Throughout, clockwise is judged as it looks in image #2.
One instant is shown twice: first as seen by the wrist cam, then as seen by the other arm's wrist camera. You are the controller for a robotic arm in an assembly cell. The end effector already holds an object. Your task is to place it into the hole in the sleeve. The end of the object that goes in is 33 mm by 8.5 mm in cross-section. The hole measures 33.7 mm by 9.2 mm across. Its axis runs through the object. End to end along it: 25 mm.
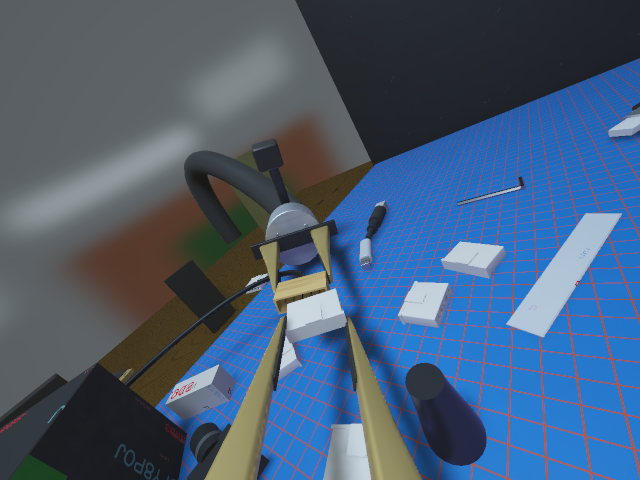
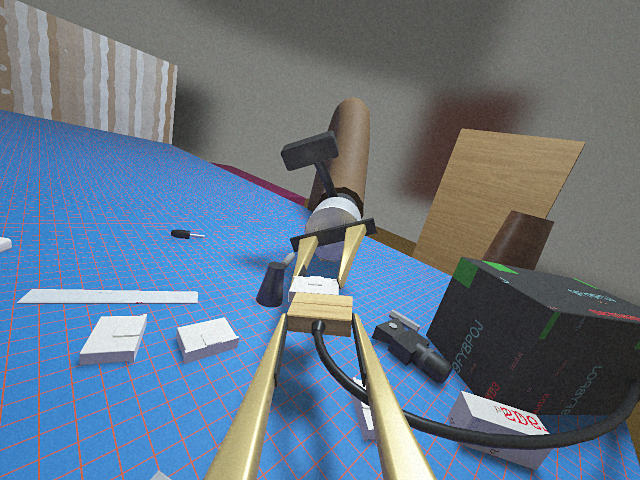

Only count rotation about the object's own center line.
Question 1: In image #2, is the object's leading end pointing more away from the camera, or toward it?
Toward
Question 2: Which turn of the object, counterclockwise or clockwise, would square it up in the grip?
Counterclockwise
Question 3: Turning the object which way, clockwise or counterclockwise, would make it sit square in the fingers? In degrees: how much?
Counterclockwise, 18.5°
